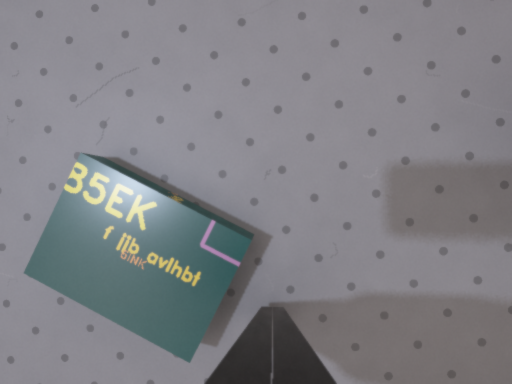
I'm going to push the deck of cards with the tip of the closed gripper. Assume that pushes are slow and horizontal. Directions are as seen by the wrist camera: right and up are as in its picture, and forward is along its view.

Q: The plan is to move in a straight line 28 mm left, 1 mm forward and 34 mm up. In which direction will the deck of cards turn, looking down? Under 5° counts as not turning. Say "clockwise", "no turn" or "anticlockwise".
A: anticlockwise
